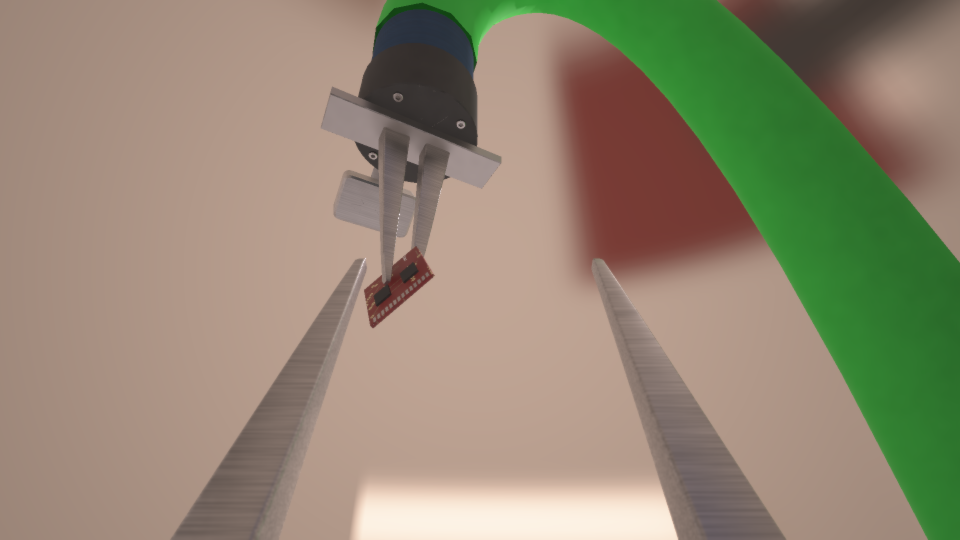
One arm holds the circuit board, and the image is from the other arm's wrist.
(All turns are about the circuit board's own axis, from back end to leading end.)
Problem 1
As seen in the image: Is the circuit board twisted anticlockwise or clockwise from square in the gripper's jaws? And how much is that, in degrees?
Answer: Clockwise, 31 deg
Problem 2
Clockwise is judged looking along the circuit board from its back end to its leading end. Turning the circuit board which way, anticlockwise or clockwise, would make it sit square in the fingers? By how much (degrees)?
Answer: Clockwise, 31 deg
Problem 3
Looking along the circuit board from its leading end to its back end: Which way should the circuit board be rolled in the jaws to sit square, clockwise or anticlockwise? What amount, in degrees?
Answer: Anticlockwise, 31 deg
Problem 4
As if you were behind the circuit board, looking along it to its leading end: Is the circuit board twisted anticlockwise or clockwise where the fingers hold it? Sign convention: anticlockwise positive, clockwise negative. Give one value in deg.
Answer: 31
